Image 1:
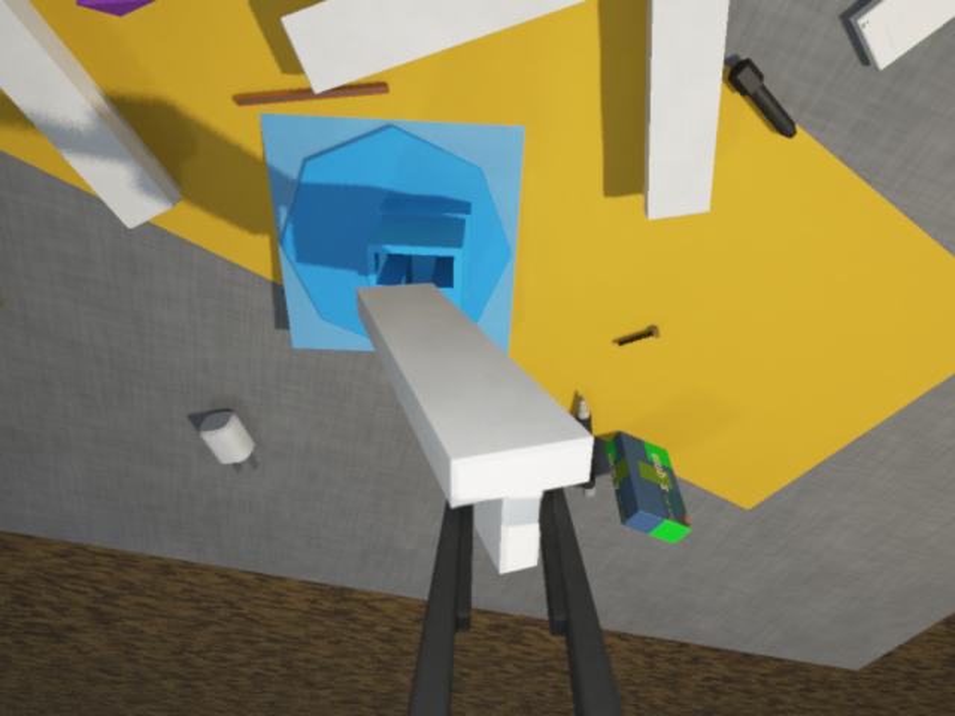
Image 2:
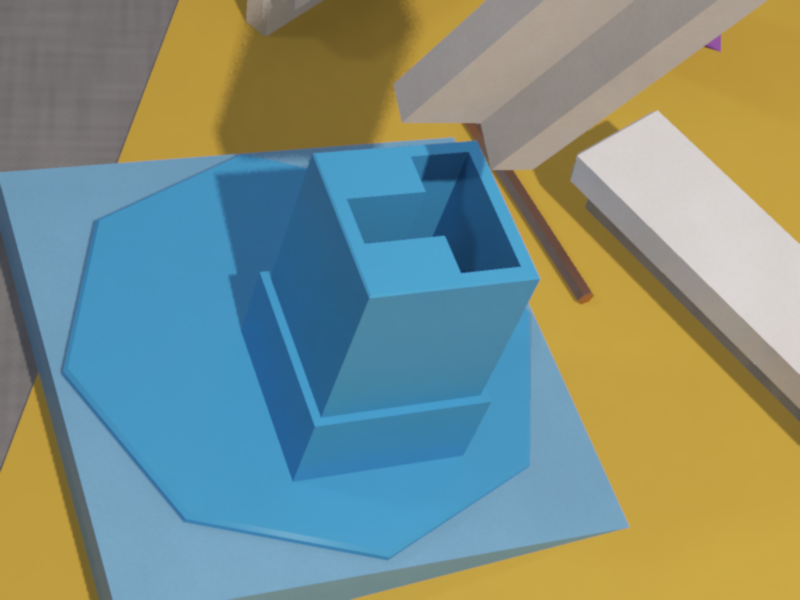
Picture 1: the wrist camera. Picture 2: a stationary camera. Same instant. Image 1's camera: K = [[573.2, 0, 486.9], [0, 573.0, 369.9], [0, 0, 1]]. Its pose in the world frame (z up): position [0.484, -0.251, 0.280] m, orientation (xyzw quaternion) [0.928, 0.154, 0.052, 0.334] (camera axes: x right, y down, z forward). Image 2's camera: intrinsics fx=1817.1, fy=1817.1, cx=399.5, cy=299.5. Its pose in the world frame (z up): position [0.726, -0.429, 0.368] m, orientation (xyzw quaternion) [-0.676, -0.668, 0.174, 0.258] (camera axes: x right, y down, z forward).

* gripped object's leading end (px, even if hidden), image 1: (395, 321)
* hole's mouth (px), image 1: (415, 291)
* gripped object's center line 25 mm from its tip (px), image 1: (410, 343)
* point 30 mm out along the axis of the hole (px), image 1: (406, 322)
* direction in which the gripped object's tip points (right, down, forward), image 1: [-0.34, -0.37, 0.86]
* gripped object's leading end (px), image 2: (456, 106)
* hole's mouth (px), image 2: (426, 214)
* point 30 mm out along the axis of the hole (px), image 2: (467, 115)
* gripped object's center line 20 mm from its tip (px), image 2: (509, 62)
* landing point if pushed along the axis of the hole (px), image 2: (418, 199)
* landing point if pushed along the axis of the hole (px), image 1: (405, 291)

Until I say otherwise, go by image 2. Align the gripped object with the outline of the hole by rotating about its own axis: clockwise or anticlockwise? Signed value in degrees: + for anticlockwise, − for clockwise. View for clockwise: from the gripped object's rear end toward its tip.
0.0

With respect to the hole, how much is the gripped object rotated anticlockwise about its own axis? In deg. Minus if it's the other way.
0.0

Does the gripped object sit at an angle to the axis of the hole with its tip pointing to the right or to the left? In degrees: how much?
17.4 degrees left

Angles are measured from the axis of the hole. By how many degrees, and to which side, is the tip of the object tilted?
17.4° to the left

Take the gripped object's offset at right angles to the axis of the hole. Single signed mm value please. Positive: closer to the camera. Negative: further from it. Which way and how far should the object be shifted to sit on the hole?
3.0

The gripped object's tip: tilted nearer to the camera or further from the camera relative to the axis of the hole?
further

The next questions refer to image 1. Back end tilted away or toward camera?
toward

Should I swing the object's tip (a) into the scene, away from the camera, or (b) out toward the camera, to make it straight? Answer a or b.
b
